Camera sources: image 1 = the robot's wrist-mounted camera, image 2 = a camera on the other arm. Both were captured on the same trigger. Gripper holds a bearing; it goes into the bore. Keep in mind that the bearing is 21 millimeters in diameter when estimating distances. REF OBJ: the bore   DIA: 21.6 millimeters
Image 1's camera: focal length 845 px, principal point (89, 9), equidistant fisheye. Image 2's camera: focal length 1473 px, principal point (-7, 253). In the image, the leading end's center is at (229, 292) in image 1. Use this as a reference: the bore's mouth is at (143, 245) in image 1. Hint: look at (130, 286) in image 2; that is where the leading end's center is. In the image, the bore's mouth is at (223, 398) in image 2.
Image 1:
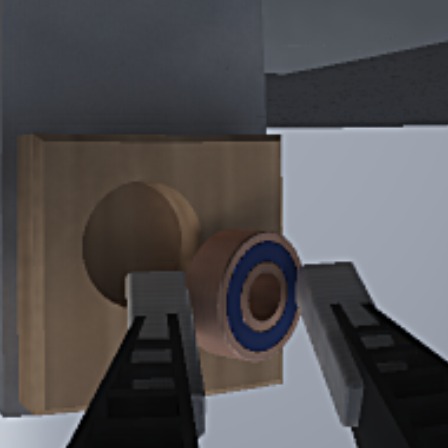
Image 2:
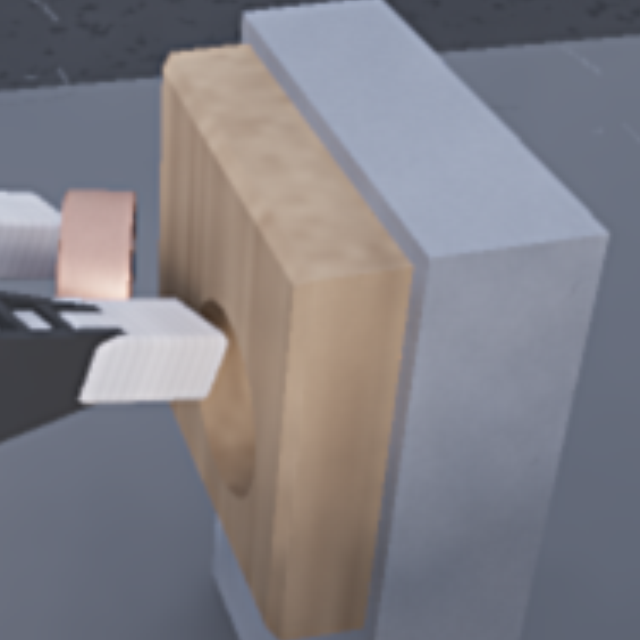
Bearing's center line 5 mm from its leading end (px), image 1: (252, 295)
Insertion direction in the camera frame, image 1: [-0.35, 0.18, 0.92]
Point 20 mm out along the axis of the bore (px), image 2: (43, 424)
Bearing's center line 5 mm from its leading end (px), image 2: (86, 284)
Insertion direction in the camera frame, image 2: [0.98, -0.13, 0.12]
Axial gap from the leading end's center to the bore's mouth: 7.4 mm
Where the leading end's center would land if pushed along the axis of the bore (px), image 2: (195, 277)
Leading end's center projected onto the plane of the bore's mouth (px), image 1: (207, 287)

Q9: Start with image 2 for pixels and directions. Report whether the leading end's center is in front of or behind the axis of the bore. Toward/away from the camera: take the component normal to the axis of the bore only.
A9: Behind

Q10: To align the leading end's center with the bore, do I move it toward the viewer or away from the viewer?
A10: Toward

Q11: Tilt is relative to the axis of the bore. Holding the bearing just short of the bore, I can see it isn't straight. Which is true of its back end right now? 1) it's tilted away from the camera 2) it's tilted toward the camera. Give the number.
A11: 1

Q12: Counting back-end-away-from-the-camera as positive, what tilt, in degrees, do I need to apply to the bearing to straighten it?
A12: -13.0 degrees

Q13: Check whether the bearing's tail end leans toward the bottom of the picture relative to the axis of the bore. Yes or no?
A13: No
